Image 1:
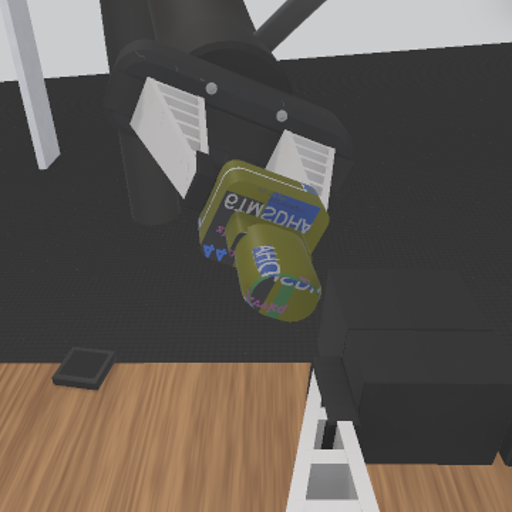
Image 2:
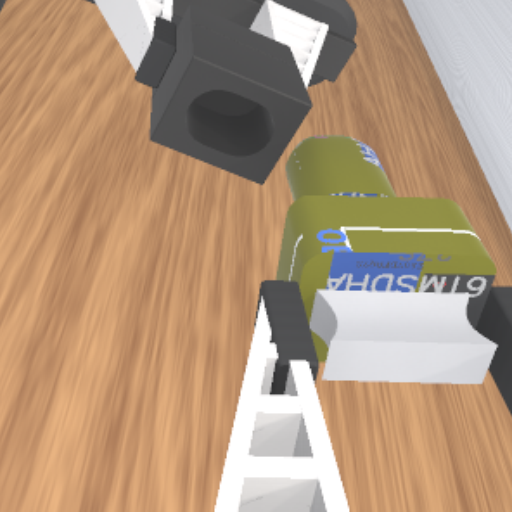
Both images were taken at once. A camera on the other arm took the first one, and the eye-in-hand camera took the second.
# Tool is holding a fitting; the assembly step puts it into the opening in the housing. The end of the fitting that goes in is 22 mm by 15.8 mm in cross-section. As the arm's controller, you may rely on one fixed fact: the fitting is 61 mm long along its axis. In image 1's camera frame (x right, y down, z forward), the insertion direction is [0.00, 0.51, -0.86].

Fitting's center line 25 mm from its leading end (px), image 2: [353, 224]
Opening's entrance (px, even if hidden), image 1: [383, 307]
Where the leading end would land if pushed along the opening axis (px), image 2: [327, 155]
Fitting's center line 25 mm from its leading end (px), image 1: [269, 248]

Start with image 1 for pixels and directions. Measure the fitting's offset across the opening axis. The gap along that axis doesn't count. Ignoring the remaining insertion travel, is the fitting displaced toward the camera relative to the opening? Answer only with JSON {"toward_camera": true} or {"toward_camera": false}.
{"toward_camera": true}

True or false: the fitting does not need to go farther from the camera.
False
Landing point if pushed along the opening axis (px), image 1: [284, 301]

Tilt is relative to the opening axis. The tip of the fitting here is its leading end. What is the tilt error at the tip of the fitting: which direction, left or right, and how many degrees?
Right, 4°
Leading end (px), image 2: [327, 157]
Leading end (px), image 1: [284, 299]

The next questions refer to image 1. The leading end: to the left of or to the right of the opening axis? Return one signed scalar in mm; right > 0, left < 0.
-23.6

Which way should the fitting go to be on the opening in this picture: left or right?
right
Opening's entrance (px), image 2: [229, 124]

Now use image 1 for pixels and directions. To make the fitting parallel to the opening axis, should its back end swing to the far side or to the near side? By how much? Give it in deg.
1 degree to the near side
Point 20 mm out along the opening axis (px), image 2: [236, 168]

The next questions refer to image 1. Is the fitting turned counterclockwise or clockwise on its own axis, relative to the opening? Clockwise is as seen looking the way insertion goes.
Counterclockwise

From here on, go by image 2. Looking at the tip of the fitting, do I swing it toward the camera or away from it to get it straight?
Away

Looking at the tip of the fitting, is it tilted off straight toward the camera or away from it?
Toward
